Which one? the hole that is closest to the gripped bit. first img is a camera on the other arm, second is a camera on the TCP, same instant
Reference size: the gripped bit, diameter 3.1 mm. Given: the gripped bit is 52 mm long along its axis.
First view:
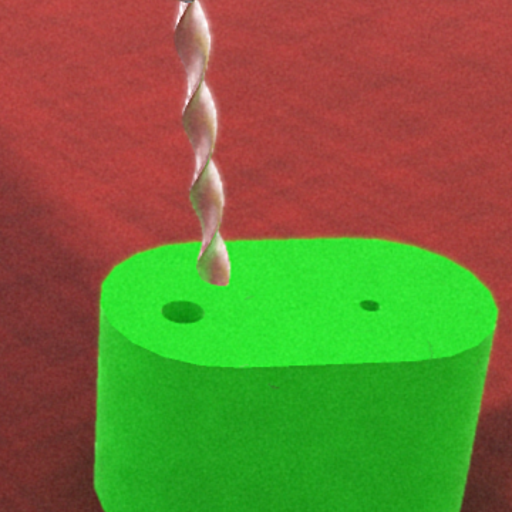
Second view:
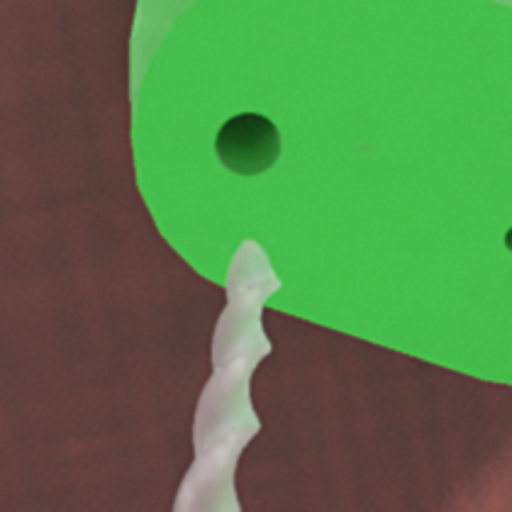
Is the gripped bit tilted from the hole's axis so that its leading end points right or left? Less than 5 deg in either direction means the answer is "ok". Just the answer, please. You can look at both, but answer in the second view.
Right

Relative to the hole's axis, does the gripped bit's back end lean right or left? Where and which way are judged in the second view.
Left

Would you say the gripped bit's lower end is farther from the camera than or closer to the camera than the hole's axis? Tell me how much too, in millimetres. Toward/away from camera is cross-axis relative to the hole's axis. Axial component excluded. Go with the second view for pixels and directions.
5.1 mm farther

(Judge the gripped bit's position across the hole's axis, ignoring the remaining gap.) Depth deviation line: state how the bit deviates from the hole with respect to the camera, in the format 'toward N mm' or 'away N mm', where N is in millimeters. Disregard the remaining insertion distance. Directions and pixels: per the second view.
away 5.1 mm

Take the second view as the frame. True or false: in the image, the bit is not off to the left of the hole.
False

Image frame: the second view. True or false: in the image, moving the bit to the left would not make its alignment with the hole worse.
False
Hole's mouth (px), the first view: (182, 311)
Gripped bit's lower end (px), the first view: (214, 279)
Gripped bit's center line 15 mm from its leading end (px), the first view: (201, 140)
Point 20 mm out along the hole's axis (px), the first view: (195, 125)
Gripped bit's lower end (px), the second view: (257, 262)
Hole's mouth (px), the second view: (248, 144)
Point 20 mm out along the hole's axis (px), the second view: (284, 276)
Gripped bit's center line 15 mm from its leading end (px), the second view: (233, 388)
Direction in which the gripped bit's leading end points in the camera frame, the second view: [0.17, -0.19, 0.97]
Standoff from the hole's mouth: 6.5 mm
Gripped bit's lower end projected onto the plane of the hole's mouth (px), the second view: (247, 221)
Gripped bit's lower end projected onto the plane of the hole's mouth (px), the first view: (209, 338)
